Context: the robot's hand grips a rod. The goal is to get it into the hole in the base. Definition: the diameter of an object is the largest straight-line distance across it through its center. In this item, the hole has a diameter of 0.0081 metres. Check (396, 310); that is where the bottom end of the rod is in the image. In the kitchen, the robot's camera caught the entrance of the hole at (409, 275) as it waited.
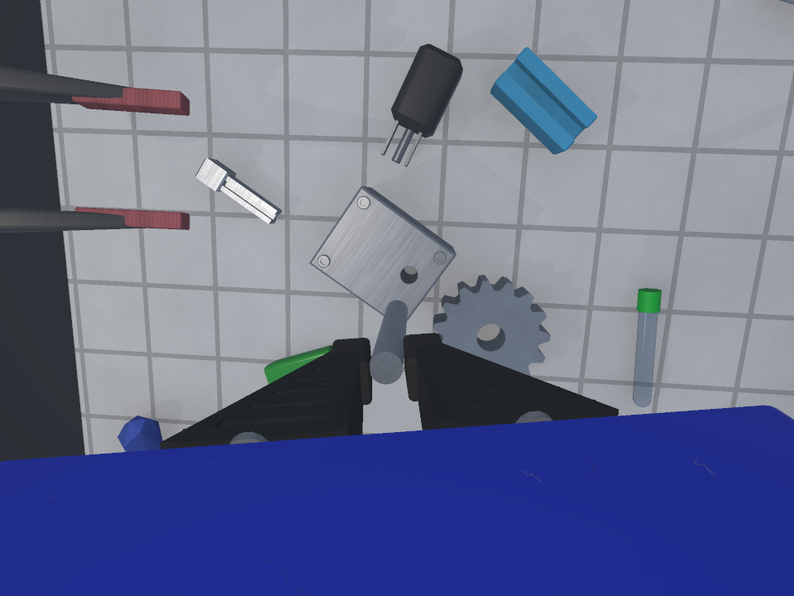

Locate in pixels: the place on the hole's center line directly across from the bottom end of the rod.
(398, 310)
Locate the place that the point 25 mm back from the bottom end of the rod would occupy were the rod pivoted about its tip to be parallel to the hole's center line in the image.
(390, 331)
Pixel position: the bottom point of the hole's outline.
(409, 283)
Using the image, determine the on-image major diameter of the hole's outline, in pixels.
17
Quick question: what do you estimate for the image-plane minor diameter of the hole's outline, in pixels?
17
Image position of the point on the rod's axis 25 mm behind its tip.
(393, 329)
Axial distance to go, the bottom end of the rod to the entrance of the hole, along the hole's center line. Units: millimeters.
Hard to tell from nearly end-on: probably 64 to 89 mm. A side view would settle it.
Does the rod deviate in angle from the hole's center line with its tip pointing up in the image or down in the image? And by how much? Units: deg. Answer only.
1° down
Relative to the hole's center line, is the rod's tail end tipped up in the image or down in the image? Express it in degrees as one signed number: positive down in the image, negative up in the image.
-1
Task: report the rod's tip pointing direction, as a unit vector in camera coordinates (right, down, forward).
[0.04, -0.18, 0.98]
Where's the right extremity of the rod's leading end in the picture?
(407, 310)
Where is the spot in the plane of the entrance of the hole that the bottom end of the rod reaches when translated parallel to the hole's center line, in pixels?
(407, 275)
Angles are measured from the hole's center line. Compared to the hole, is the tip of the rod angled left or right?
Left.
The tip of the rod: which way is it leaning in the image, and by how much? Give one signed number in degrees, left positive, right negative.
2°
